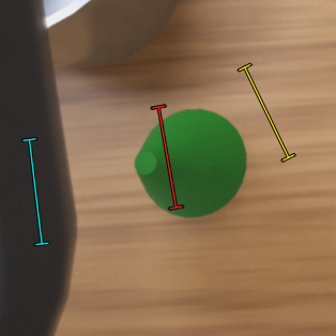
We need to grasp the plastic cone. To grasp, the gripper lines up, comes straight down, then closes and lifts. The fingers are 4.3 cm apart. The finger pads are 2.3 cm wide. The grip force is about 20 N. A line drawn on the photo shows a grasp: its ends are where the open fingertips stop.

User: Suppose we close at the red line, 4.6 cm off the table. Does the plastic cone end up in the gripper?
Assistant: Yes.
